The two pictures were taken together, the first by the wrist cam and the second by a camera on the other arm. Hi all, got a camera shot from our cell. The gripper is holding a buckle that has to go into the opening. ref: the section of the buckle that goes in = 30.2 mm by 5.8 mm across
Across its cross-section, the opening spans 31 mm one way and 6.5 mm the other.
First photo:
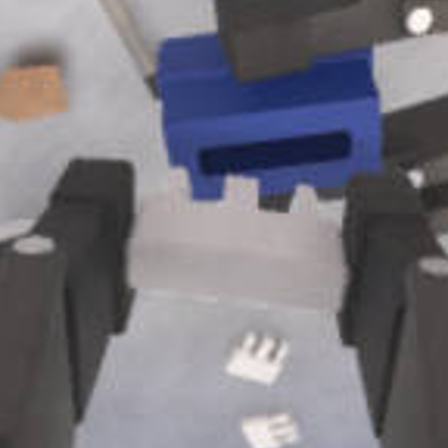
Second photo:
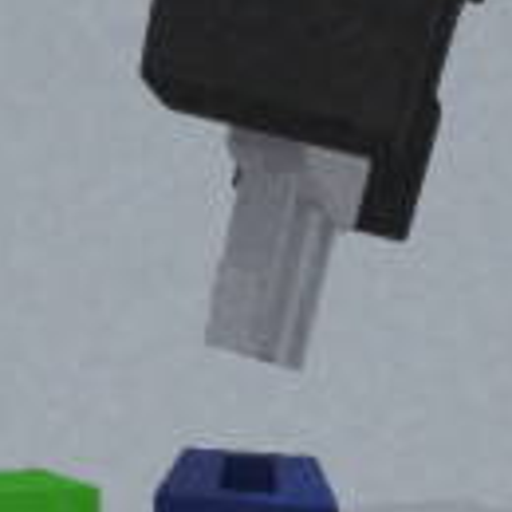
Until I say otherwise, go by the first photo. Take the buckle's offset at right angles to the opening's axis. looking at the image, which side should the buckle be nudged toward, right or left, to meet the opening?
right
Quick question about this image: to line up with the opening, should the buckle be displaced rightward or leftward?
It should be displaced rightward.
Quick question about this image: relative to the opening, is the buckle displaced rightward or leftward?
It's displaced leftward.
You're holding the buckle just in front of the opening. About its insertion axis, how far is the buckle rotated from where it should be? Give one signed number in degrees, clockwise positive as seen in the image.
+15°
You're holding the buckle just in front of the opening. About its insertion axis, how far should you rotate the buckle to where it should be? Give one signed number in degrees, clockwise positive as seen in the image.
-15°
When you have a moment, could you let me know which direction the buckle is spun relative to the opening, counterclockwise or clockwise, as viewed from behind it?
Clockwise
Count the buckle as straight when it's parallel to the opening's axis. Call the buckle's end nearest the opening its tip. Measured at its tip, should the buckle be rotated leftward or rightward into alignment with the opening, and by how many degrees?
Leftward, 2°
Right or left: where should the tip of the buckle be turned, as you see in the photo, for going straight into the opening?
left
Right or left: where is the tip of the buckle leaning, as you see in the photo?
right
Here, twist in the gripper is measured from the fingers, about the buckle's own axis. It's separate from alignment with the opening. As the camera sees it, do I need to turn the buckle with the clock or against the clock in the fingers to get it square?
against
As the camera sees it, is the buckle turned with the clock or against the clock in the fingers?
with
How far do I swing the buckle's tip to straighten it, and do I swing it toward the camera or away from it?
10°, toward the camera
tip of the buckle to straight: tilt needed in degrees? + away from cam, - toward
-10°
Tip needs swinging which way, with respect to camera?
Toward the camera.
